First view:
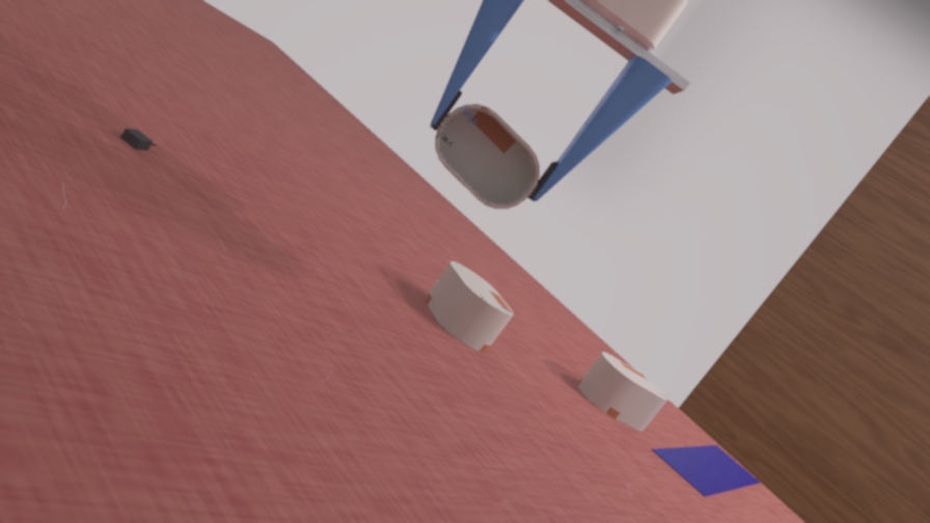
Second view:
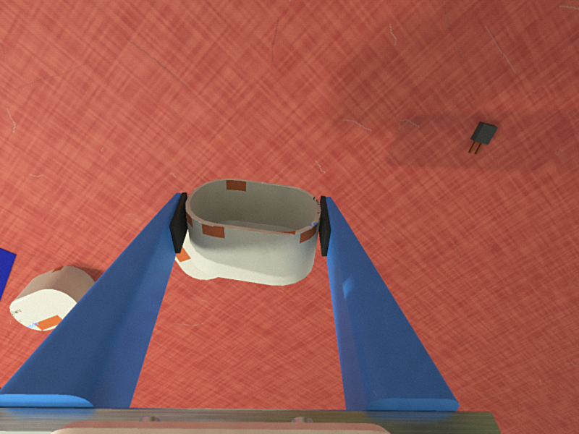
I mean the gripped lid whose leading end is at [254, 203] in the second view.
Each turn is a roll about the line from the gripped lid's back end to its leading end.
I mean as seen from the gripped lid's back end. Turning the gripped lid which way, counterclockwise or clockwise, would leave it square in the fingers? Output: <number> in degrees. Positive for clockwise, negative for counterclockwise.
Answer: 9
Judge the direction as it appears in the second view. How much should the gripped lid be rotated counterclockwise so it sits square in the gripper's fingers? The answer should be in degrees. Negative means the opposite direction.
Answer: 9
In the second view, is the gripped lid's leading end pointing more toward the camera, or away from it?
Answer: toward
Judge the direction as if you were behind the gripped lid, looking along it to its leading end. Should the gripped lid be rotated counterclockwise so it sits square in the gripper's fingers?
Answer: no
